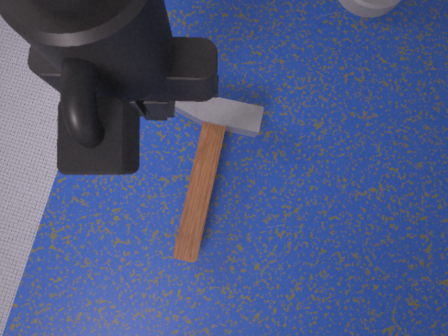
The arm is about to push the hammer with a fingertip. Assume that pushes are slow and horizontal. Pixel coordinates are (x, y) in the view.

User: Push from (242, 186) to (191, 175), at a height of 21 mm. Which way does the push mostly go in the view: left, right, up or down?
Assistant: left

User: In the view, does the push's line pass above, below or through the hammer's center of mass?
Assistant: Below it

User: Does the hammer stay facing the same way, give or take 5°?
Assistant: No
